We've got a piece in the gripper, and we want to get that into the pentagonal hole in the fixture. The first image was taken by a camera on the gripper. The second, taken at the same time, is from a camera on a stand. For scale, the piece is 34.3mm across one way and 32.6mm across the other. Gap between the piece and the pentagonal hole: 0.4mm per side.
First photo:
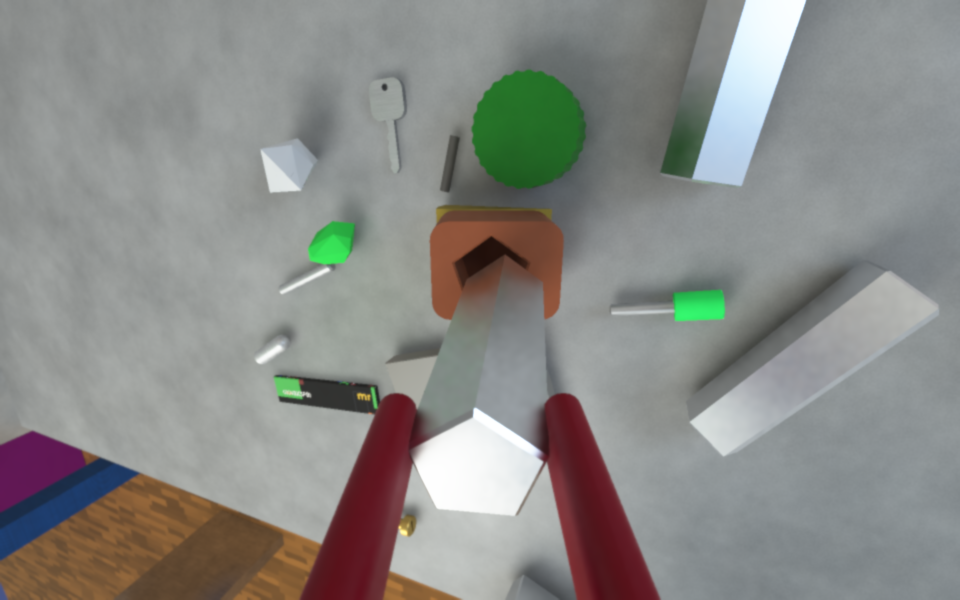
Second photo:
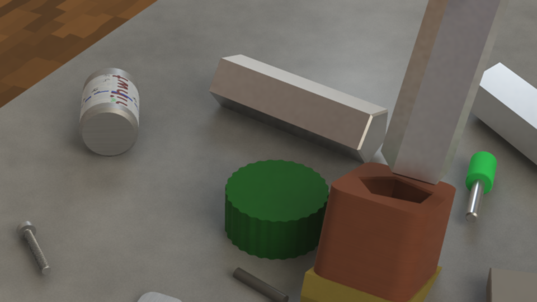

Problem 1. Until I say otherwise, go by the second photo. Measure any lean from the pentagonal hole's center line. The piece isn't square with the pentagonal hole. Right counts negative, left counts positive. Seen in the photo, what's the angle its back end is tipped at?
-5.0°
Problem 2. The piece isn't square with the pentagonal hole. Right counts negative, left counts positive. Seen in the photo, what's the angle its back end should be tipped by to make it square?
5.0°
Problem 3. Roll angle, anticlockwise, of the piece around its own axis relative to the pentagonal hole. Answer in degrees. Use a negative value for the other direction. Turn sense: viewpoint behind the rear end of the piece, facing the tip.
0.0
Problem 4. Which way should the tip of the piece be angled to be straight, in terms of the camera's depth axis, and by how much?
Toward the camera, 8.2°
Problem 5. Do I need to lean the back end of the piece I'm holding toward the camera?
No.
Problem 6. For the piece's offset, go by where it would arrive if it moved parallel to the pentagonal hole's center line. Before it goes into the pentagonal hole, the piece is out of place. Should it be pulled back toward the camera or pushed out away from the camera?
Pulled back
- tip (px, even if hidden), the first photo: (504, 290)
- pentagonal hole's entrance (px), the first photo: (491, 274)
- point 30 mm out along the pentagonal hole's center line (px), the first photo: (492, 293)
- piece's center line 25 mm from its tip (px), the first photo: (500, 315)
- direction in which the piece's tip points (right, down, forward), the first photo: [0.12, -0.42, 0.90]
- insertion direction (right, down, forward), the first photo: [0.00, -0.31, 0.95]
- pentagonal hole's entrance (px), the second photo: (396, 188)
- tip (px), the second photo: (413, 167)
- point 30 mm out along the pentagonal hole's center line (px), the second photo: (409, 128)
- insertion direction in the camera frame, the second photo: [-0.18, 0.94, 0.28]
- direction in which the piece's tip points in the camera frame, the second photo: [-0.24, 0.88, 0.42]
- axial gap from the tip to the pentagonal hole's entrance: 11 mm
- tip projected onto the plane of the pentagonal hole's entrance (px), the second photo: (409, 188)
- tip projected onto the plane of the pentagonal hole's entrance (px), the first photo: (503, 284)
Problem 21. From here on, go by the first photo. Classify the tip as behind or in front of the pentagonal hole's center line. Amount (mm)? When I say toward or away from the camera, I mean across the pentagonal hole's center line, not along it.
6 mm behind
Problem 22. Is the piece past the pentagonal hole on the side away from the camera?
Yes
